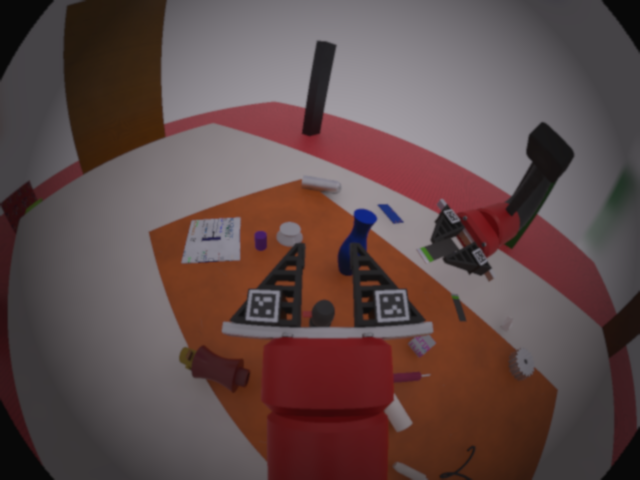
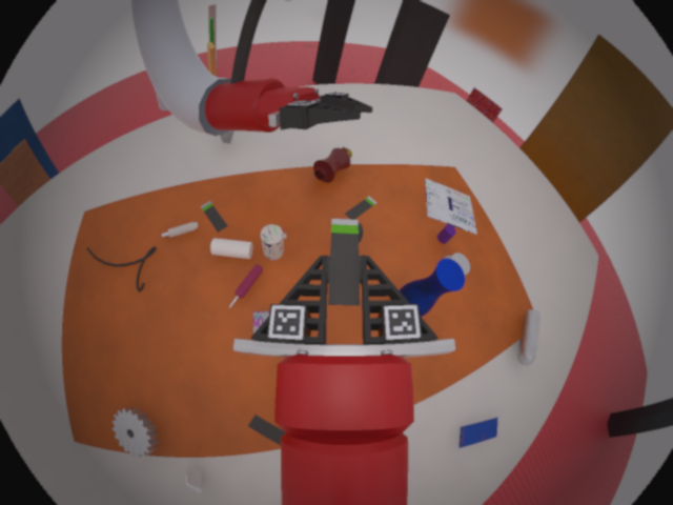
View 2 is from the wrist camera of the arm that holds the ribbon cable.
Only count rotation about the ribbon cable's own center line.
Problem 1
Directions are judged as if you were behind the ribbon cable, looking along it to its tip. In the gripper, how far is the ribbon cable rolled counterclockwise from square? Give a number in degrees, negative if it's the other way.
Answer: -4
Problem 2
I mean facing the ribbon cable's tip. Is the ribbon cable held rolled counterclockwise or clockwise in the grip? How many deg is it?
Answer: 4° counterclockwise
